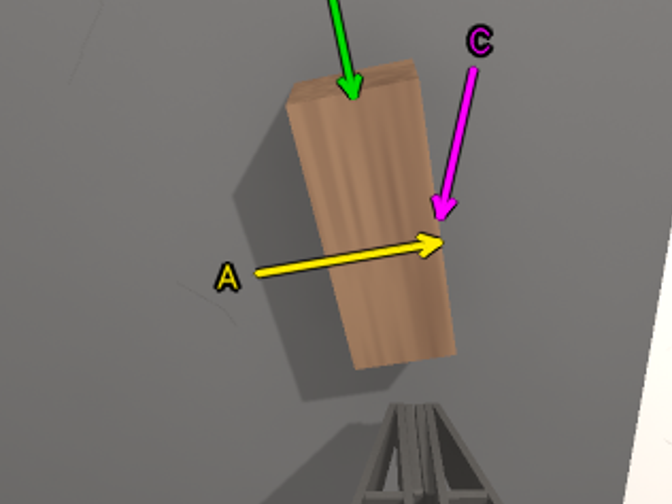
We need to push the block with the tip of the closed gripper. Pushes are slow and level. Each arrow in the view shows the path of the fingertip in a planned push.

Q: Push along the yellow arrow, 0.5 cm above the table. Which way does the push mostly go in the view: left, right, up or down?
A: right

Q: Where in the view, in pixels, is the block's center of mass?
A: [381, 228]

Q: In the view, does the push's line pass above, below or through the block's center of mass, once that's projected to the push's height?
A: Below it

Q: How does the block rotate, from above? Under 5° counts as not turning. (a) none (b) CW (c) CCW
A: c
